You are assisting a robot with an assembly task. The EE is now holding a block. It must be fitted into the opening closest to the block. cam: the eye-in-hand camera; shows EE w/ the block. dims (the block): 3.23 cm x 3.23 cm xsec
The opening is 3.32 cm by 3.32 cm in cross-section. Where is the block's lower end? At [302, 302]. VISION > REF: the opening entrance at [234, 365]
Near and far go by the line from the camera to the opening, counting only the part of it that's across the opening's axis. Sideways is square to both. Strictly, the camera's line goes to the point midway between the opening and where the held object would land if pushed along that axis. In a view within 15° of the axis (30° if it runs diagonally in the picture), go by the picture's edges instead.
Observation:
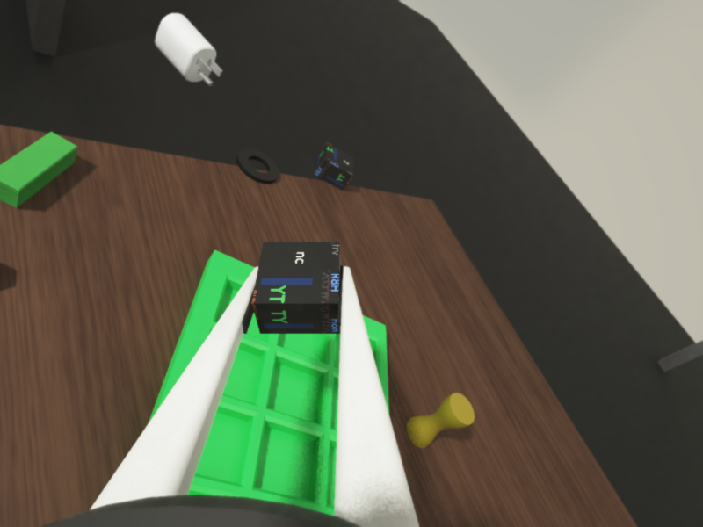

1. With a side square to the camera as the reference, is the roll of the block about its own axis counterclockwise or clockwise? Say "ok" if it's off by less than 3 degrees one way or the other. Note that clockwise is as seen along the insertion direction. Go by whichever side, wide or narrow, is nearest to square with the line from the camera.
clockwise
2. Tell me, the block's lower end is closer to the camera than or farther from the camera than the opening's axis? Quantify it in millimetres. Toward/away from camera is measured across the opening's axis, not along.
closer, 5 mm
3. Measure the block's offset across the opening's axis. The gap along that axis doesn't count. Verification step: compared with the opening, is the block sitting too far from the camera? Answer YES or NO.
NO
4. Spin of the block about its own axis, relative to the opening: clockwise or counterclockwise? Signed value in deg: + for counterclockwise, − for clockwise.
2
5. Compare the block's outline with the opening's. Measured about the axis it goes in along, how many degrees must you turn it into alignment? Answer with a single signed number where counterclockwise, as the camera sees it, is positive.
-2 degrees
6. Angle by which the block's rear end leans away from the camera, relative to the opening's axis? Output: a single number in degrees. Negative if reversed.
-19
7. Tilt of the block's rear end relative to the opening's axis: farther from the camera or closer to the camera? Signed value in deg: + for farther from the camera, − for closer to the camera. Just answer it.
-19
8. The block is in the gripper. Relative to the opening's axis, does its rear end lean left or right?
left
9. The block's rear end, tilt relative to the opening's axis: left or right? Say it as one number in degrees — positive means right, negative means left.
-28
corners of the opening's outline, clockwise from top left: [213, 330], [267, 350], [257, 403], [197, 383]
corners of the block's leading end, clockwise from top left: [269, 273], [340, 273], [339, 333], [260, 333]
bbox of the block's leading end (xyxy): [260, 273, 340, 333]
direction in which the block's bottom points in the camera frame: [0.00, 0.67, 0.74]
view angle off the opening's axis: 34 degrees
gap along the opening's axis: 74 mm
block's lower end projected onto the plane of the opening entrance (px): [234, 376]
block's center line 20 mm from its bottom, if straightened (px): [326, 275]
